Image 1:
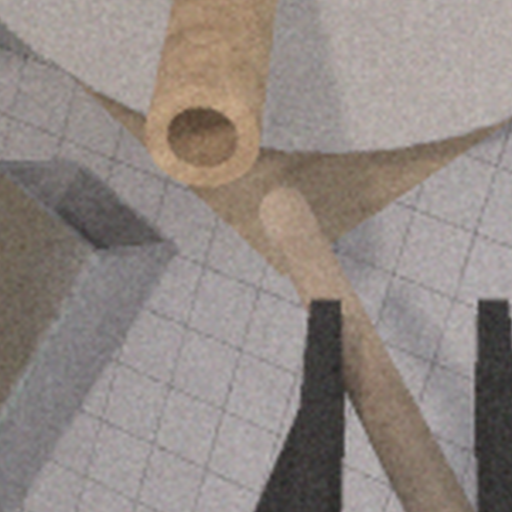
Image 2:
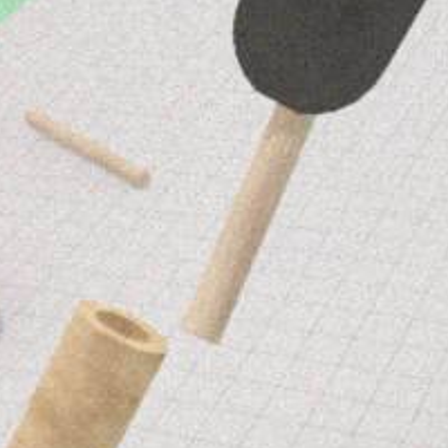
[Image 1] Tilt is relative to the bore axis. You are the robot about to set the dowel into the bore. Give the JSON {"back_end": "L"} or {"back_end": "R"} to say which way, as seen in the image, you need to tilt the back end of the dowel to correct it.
{"back_end": "L"}
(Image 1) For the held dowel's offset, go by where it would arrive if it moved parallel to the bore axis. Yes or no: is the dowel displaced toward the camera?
No
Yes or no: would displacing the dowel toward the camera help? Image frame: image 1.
Yes
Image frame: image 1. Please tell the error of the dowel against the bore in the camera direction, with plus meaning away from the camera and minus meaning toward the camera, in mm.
+5.5 mm
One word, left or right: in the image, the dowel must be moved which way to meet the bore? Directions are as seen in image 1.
left
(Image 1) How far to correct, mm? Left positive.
7.6 mm
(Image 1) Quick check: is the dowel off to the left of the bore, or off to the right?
It's off to the right.
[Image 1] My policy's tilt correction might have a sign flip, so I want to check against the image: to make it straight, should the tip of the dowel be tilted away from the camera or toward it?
The tip should be tilted toward the camera.
